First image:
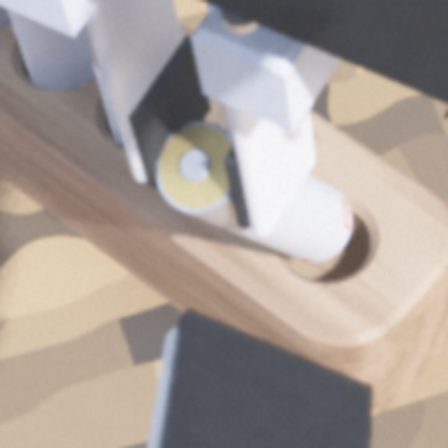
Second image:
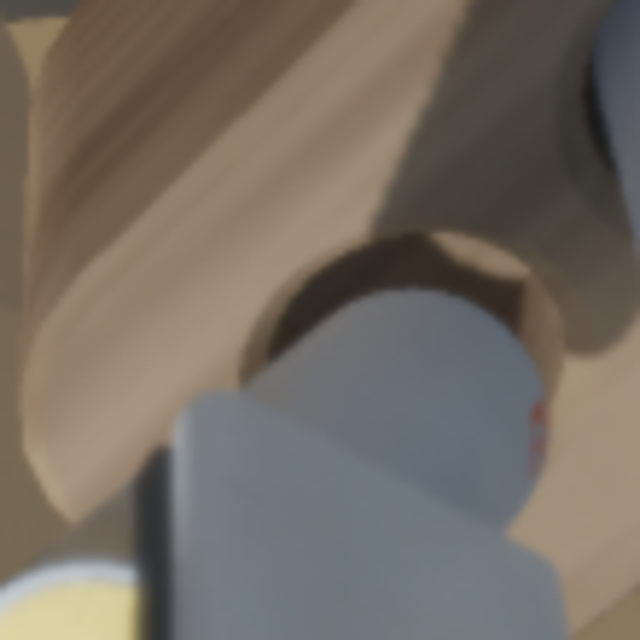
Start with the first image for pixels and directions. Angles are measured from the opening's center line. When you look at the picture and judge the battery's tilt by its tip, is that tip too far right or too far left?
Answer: The tip is too far right.
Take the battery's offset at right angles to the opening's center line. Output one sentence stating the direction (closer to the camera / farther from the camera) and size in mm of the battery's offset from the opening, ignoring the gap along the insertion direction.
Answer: The battery is 0.7 mm closer to the camera.
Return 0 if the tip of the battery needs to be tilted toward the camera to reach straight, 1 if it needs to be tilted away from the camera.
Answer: 0
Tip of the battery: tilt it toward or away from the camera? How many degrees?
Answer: Toward, 19°
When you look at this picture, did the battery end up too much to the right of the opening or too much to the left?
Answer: left
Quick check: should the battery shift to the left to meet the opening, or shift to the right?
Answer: It should shift to the right.
